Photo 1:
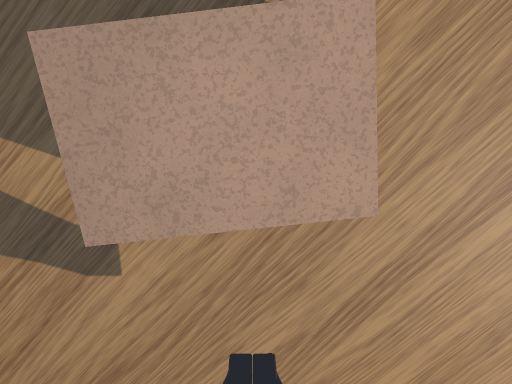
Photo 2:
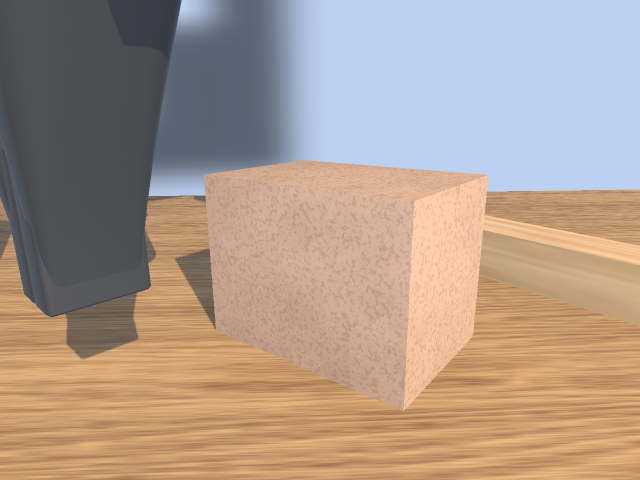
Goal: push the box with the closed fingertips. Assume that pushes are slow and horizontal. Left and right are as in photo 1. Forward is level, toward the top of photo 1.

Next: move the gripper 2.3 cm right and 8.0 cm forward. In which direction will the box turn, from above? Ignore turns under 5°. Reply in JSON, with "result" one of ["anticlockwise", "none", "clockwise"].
{"result": "anticlockwise"}

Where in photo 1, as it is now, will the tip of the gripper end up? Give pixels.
(331, 151)
